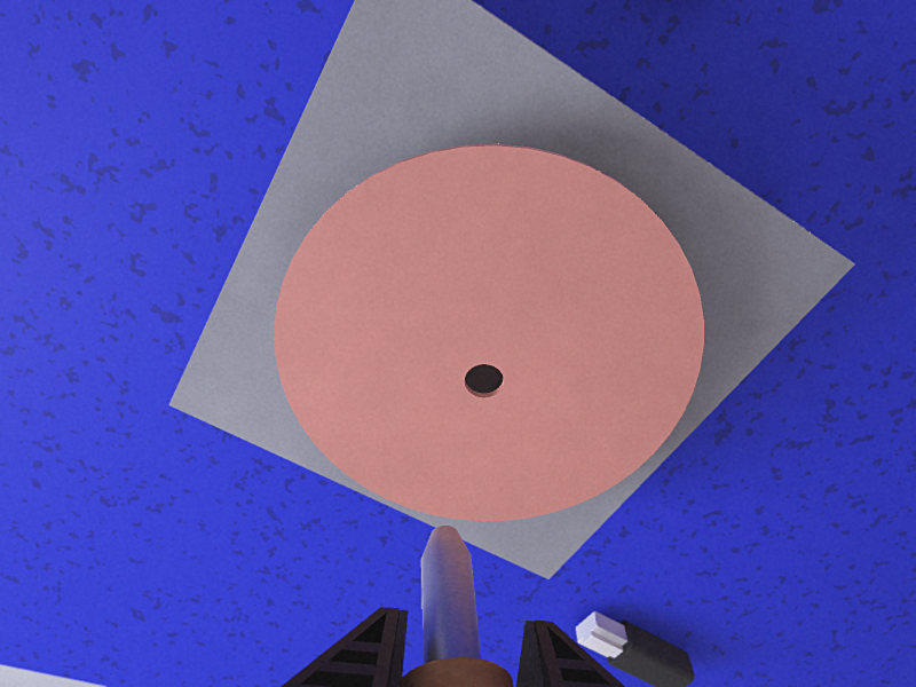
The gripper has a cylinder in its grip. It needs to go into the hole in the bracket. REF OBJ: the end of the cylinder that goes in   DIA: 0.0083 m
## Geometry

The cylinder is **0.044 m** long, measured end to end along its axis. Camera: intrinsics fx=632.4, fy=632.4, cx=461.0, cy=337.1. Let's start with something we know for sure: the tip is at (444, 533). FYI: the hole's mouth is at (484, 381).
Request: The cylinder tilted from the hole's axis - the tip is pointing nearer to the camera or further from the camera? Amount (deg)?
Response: Nearer, 9°
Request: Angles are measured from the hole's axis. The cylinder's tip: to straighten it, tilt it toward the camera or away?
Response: Away, by 9°.
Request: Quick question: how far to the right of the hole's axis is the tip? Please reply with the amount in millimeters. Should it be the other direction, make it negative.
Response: -6.9
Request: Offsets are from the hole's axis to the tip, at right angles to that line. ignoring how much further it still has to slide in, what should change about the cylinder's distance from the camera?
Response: make it closer
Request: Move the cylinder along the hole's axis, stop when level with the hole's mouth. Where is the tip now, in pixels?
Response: (453, 396)
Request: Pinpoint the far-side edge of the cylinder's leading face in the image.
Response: (444, 541)
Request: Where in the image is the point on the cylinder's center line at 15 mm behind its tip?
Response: (449, 618)
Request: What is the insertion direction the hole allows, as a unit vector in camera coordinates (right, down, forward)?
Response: [0.02, -0.47, 0.88]
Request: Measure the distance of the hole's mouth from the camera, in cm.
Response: 14.3 cm
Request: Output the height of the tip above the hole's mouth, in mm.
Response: 42.0 mm
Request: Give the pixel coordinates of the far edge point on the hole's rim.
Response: (483, 397)
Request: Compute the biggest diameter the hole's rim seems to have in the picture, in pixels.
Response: 39 px
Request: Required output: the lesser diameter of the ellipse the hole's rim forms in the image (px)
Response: 33 px
